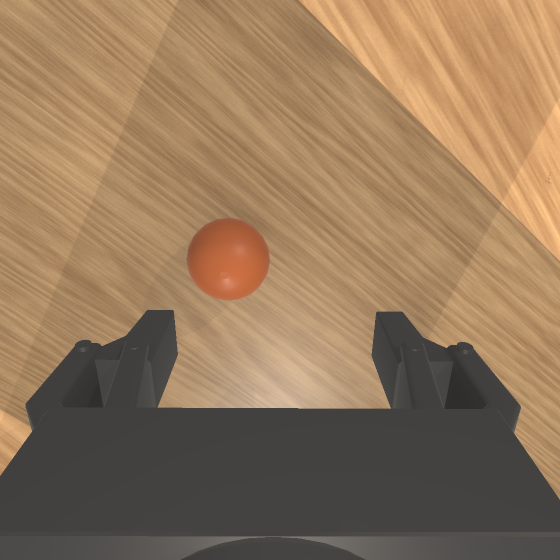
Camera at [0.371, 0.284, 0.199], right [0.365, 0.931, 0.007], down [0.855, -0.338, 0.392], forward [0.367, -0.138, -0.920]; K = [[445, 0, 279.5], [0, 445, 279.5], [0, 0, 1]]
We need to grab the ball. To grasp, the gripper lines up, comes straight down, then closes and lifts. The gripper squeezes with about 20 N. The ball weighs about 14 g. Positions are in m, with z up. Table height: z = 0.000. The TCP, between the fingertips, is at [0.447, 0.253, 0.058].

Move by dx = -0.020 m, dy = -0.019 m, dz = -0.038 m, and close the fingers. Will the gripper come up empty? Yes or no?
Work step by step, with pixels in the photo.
Open fingertips: [133, 265] and [301, 266]
Their height above the table: 0.020 m
Way in: clear.
The fingers overlap it by 0.016 m from their tips.
Width at the pads: 0.034 m
Once gripped, the pads press on it about 10° from head-on.
Weight: about 14 g
Center of mass: [228, 259], 0.002 m horizontally from the middle of where it's gripped
The pads can hold that.
Answer: No

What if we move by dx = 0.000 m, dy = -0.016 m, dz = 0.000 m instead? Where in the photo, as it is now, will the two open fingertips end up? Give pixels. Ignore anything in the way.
[136, 347] and [331, 349]

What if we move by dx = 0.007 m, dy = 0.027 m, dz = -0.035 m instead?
[256, 285] and [422, 286]
